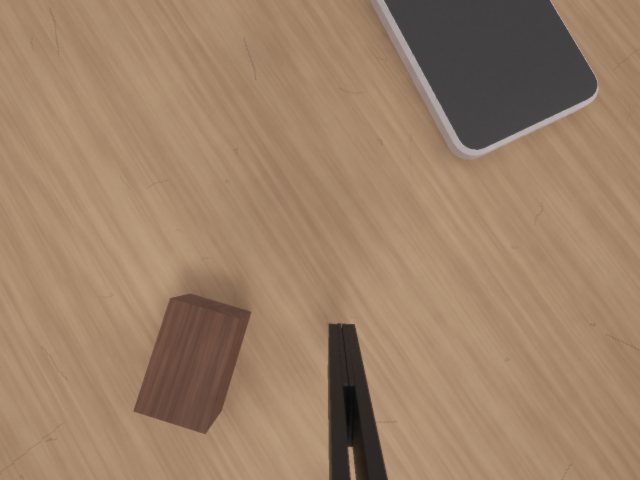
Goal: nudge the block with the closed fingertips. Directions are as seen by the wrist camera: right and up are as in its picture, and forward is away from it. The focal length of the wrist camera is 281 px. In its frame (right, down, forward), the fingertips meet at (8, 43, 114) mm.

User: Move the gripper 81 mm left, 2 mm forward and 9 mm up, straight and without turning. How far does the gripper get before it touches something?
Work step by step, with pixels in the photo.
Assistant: Path of the gripper's tip: (340, 346) to (143, 323)
Height above the table: 12 mm to 12 mm
After 36 mm, a finger hits the block at (240, 318).
Answer: About 36 mm
